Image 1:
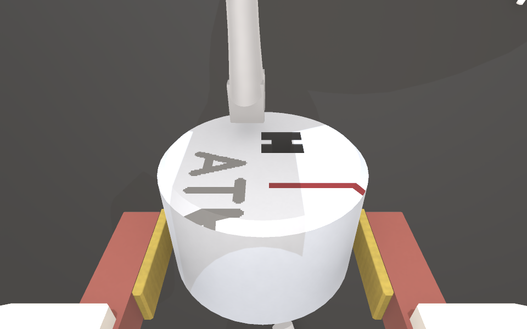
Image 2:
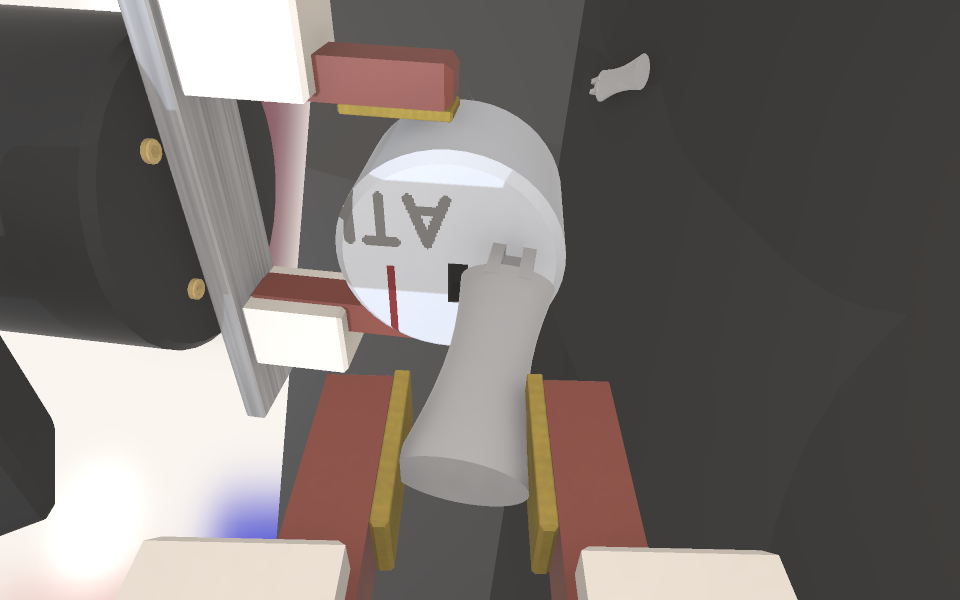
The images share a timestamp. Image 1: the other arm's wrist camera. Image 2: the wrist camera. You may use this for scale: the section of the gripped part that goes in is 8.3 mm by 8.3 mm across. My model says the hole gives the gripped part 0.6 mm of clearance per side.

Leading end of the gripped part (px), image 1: (248, 114)
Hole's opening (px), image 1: (281, 142)
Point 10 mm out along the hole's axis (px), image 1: (283, 103)
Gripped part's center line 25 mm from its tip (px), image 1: (242, 8)
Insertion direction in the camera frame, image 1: [0.00, 0.82, 0.57]
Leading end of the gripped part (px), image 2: (512, 263)
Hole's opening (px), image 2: (471, 284)
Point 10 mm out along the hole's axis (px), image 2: (467, 314)
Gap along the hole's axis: 3.4 mm
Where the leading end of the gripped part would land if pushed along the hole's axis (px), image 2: (513, 254)
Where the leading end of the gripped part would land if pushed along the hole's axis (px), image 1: (248, 126)
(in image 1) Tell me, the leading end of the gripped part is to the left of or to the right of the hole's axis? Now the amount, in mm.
Left, 8.3 mm
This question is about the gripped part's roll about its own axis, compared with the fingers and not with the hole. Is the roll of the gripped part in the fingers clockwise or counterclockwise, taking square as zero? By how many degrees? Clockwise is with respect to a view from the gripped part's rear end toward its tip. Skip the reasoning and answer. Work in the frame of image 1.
Clockwise, 2.4°
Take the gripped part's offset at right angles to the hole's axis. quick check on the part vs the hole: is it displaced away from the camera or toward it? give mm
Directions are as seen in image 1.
away from the camera, 8.0 mm
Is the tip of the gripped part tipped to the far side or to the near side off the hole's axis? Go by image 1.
Far side
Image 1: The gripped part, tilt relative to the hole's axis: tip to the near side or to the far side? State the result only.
Far side
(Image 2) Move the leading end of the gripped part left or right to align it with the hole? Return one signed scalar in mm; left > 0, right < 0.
7.7
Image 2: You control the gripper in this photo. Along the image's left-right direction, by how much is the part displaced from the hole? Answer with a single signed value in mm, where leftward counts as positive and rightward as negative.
-7.7 mm
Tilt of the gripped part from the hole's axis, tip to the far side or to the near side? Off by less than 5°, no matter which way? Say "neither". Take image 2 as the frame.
neither
